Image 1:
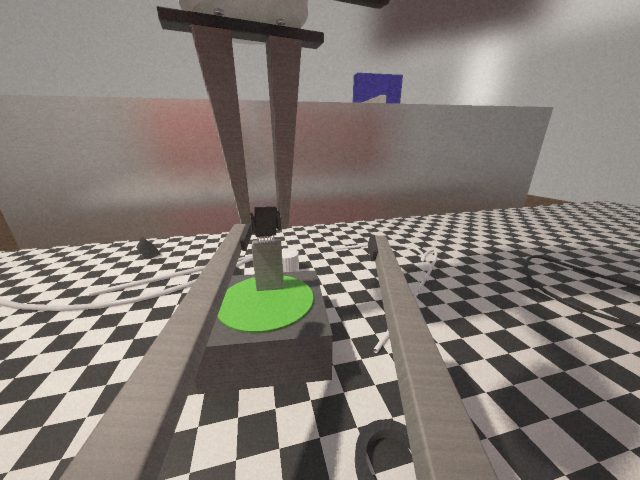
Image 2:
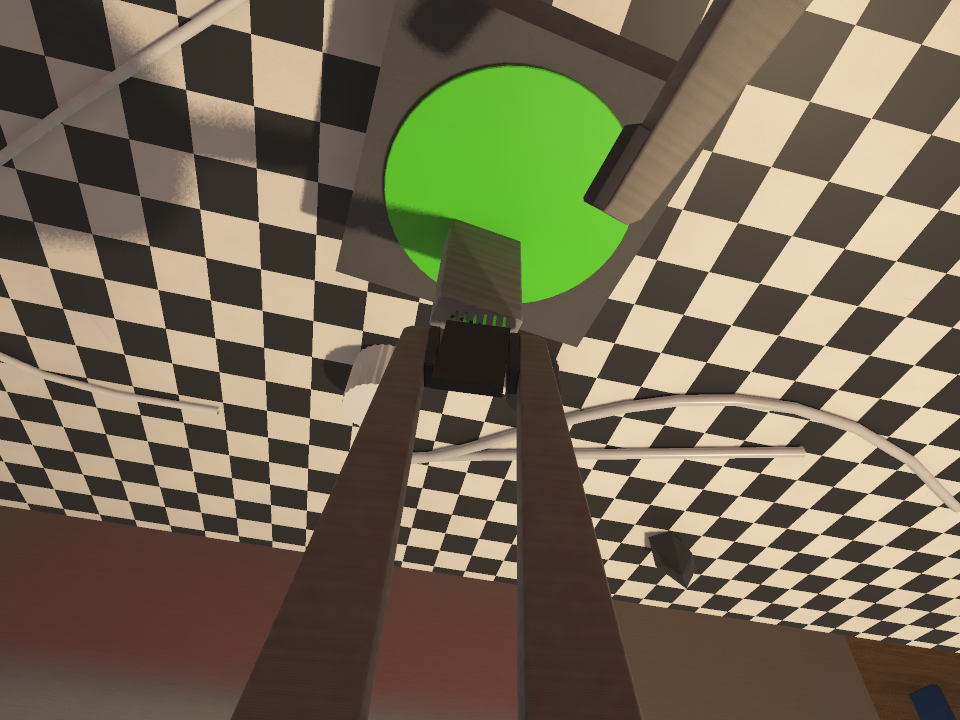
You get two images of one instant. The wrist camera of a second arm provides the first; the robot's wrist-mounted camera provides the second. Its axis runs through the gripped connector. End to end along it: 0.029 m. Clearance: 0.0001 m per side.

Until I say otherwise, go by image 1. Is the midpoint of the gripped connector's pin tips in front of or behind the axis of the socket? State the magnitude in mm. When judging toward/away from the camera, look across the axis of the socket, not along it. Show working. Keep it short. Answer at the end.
Image 1: tip at (265, 242), socket at (266, 241)
Image 2: tip at (480, 315), socket at (475, 323)
Let g be the gap along the axis, d the offset away from image 1's camera, and s the offset to the right in image 1
s ≈ -0.6 mm
In image 1 it looks -0.7 mm out along the axis: 0.94 g + 0.35 d = -0.7
In image 2 it looks -2.4 mm out along the axis: 0.62 g + 0.77 d - 0.14 s = -2.4
Solving: g = 0.7 mm, d = -3.8 mm
Answer: in front, 3.8 mm
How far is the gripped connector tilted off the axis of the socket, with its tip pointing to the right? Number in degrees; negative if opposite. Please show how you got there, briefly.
Tip at (265, 242)
20 mm back along its center line: (265, 218)
If it were straight, that would be at (263, 218)
The difference has a component of 2.0 px to the right
At about 1.33 px/mm, that's 2.0 / 1.33 = 1.5 mm
Its back end leans asin(1.5 / 20) = 4° that way, so its tip points to the left
Answer: -4
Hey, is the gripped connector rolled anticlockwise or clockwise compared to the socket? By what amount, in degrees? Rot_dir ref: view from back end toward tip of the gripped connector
anticlockwise, 16°
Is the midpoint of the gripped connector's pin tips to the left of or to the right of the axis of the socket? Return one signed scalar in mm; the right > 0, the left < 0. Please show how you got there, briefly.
Tip at (265, 242), socket at (266, 241)
Gap along the axis ≈ 0.6 mm
Pushed straight in, it lands at (265, 243)
Its miss has a component of 0.7 px to the left
Scale that way ≈ 1.27 px/mm
Offset = 0.7 / 1.27 = 0.6 mm
Answer: -0.6
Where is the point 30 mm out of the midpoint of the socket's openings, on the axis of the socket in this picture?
(263, 205)
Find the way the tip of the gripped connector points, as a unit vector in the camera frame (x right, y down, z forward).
[-0.06, 0.93, 0.37]
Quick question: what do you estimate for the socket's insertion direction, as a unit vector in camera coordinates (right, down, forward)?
[0.01, 0.93, 0.36]
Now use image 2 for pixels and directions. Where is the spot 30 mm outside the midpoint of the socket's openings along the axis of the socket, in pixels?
(468, 404)
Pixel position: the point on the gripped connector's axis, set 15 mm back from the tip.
(474, 350)
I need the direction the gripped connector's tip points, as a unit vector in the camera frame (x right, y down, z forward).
[0.11, -0.63, 0.77]
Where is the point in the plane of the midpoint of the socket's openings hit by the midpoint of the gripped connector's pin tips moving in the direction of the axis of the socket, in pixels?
(481, 313)
